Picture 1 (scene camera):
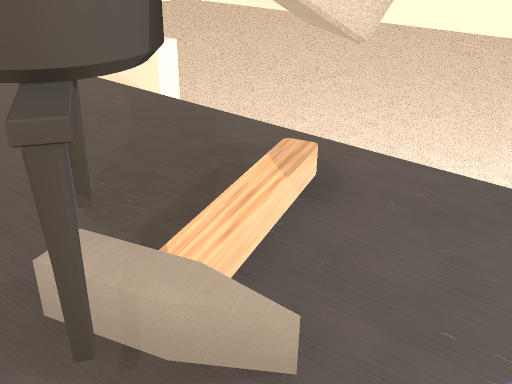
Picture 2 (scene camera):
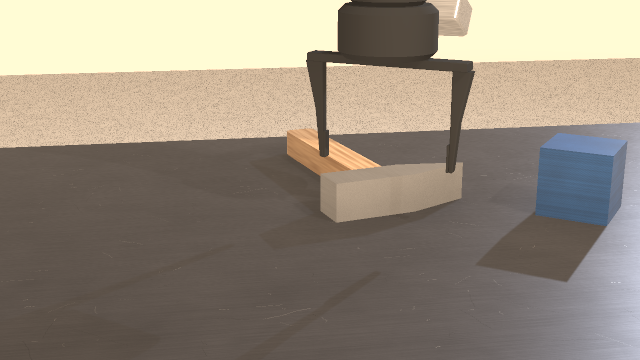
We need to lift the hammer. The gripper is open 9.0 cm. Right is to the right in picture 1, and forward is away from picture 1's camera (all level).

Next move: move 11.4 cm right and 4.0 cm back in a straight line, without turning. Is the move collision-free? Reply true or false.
false
